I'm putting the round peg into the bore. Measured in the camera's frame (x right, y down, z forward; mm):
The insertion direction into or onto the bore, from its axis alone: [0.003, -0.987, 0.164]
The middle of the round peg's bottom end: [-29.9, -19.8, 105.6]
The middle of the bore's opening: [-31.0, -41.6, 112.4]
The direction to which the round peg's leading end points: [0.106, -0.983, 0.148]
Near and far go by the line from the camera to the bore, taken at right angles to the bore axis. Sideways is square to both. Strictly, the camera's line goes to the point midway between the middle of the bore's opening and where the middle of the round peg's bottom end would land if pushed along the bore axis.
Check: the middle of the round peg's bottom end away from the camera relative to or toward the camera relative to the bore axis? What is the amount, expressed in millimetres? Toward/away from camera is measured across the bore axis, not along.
toward, 3 mm

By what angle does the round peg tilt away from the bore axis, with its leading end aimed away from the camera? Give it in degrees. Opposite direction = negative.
-3

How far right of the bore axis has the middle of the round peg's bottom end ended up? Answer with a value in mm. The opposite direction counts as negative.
0

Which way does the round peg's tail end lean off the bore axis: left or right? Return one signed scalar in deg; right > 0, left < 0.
-5
